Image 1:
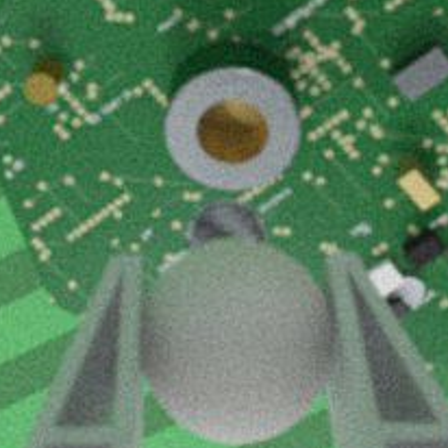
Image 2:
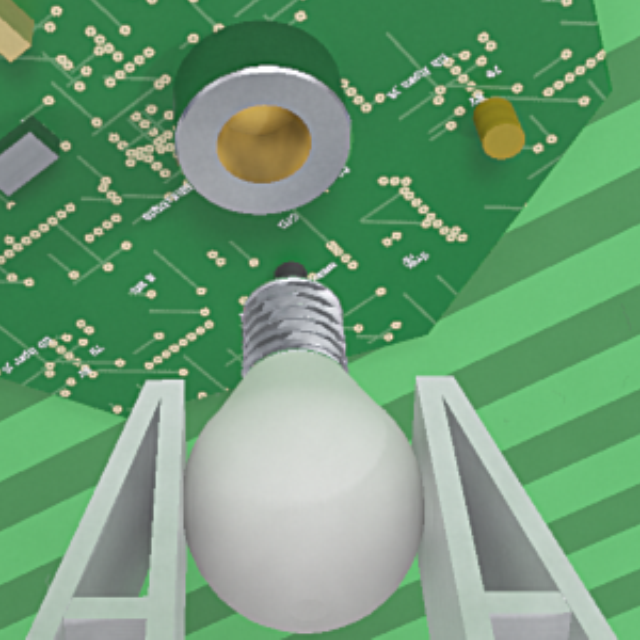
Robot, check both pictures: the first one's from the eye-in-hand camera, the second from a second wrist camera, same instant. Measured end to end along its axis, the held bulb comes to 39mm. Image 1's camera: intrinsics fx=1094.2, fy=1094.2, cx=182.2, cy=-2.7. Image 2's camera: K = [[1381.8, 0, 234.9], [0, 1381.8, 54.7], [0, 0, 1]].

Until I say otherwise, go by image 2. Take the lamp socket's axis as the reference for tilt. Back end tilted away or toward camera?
away
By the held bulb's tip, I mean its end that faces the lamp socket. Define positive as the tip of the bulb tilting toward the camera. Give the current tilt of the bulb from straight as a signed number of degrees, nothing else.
3
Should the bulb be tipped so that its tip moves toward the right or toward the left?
Its tip should move toward the left.
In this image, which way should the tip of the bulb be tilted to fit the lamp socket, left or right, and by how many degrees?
Left, 3 degrees
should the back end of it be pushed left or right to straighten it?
right
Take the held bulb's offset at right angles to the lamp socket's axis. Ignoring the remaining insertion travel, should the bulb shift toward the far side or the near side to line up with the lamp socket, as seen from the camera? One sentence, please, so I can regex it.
It should shift toward the near side.
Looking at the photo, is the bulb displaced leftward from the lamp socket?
No
